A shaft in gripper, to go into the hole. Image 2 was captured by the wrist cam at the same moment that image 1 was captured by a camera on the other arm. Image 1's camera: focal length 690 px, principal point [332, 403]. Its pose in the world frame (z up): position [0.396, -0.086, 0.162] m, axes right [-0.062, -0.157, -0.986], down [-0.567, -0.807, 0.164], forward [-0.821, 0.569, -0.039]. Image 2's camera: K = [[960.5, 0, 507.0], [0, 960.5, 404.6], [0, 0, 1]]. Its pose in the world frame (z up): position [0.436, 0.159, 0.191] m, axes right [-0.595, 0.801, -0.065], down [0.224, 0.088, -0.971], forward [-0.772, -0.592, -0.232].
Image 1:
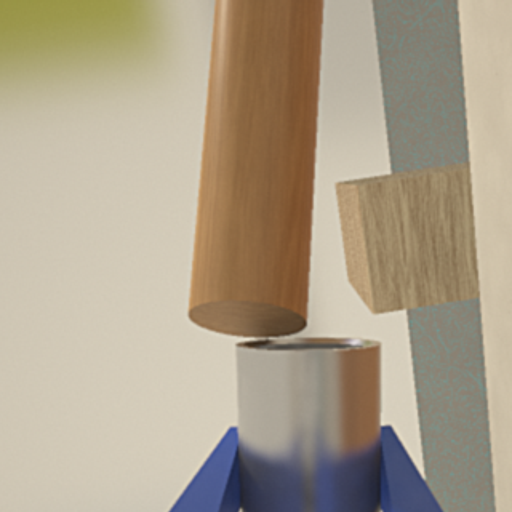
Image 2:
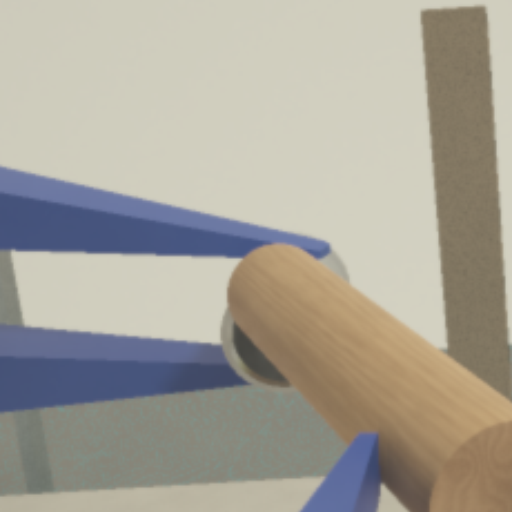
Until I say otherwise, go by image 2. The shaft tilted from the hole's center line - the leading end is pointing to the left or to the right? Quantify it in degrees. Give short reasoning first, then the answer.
Leading end at [277, 293]
50 mm back along its center line: [369, 375]
If it were straight, that would be at [254, 372]
The difference has a component of 112.6 px to the right
At about 6.14 px/mm, that's 112.6 / 6.14 = 18.3 mm
Its rear end leans asin(18.3 / 50) = 21° that way, so its leading end points to the left
Answer: 21 deg left
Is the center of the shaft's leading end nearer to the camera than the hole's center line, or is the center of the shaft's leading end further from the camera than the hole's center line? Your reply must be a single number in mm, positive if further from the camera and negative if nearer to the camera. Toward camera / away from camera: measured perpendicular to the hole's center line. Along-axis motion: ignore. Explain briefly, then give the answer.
Image 2: leading end at [277, 293], hole at [282, 336]
Image 1: leading end at [248, 320], hole at [308, 343]
Let g be the gap along the axis, d the offset away from image 2's camera, and s the offset to the right in image 2
s ≈ -3.3 mm
In image 2 it looks -8.6 mm out along the axis: 0.31 g + 0.95 d + 0.02 s = -8.6
In image 1 it looks 4.1 mm out along the axis: 1.0 g - 0.03 d + 0.09 s = 4.1
Solving: g = 4.1 mm, d = -10.3 mm
Answer: -10.3
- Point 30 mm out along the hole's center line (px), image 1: [306, 169]
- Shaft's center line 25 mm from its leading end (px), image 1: [256, 192]
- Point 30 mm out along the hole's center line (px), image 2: [271, 383]
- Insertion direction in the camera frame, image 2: [-0.15, -0.36, 0.92]
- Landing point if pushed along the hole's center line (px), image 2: [278, 288]
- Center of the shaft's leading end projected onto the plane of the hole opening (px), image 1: [248, 343]
